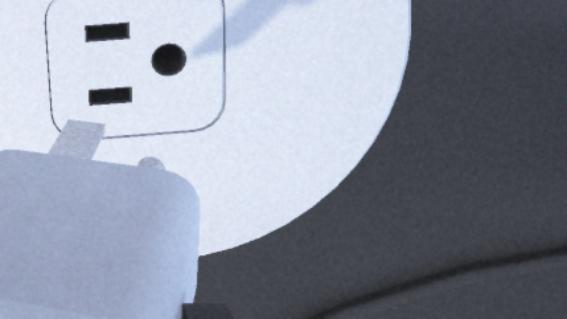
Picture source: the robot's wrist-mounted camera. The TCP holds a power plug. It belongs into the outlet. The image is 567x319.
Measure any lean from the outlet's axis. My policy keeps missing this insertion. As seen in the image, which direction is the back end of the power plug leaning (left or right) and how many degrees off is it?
Left, 18 degrees
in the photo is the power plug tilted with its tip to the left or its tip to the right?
right
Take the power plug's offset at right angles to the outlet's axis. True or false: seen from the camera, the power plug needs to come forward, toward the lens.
True
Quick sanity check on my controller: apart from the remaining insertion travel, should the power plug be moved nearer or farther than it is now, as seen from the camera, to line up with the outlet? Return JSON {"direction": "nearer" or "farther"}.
{"direction": "nearer"}
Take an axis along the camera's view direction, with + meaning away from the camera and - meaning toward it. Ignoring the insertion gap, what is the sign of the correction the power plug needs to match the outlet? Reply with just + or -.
-
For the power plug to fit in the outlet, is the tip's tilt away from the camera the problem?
Yes
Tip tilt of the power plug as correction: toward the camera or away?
As correction, the tip should be tilted 7° toward the camera.
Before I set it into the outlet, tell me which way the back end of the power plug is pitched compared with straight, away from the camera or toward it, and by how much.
Toward the camera by 7°
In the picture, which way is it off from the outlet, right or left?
left
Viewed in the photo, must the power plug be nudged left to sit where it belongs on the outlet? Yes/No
No
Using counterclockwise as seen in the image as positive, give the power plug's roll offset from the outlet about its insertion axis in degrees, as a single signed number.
-3
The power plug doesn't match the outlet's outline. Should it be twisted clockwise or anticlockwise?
anticlockwise
